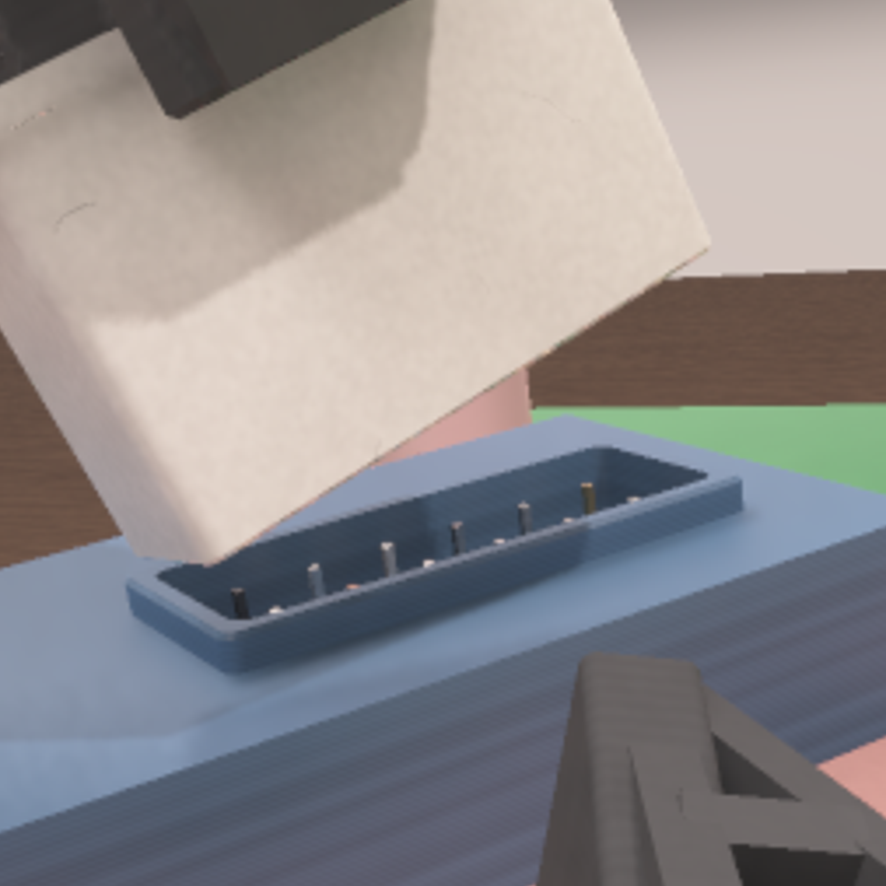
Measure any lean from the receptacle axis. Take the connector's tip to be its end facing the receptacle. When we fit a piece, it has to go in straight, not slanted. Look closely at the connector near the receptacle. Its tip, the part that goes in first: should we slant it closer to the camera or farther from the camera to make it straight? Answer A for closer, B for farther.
B
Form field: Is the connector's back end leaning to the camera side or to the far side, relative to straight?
The back end leans 1.9° to the far side.
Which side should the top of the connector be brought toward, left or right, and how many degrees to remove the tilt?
Right, 19.3°
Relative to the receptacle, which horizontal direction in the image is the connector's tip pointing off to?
Right
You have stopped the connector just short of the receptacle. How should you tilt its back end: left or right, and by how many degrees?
Right, 19.3°
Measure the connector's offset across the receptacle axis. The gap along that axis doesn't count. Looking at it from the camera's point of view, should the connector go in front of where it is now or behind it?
behind
